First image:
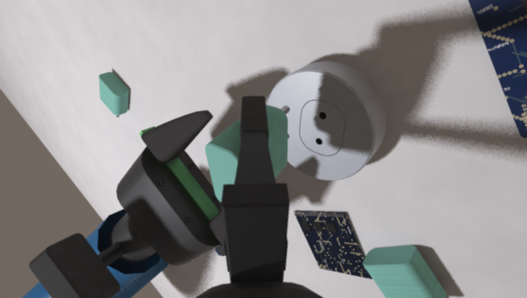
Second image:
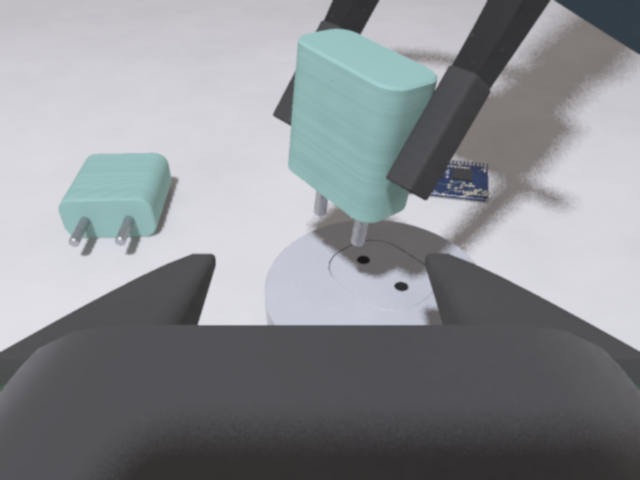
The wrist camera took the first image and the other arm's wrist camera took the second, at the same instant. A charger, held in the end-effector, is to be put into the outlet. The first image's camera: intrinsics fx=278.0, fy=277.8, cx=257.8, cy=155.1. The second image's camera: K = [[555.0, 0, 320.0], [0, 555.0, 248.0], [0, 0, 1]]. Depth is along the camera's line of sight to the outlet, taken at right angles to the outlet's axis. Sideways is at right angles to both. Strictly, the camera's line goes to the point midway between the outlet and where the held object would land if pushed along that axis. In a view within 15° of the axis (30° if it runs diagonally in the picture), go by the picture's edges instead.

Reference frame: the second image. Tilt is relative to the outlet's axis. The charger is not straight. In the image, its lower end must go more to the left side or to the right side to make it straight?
right
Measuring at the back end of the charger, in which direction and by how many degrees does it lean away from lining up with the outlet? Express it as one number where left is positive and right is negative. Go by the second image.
-6°
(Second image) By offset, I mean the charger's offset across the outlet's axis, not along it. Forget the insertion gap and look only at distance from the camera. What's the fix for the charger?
Move it away from the camera.
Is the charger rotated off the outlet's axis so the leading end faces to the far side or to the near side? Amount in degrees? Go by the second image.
Far side, 1°
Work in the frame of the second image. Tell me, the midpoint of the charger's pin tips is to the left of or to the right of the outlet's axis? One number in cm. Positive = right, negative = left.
-1.58
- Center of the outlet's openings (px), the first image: [320, 128]
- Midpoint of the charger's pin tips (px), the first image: [286, 122]
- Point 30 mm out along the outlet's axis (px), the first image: [296, 149]
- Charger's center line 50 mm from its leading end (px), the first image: [236, 171]
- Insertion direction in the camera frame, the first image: [0.62, -0.46, 0.64]
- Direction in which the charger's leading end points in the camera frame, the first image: [0.56, -0.55, 0.62]
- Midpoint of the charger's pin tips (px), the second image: [338, 227]
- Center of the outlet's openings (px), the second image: [381, 272]
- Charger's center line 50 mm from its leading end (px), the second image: [361, 84]
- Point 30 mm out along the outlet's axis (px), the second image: [388, 202]
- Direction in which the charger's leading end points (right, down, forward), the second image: [-0.11, 0.77, 0.63]
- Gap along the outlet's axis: 2.07 cm
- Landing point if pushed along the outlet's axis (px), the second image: [337, 274]
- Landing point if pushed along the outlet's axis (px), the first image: [304, 110]
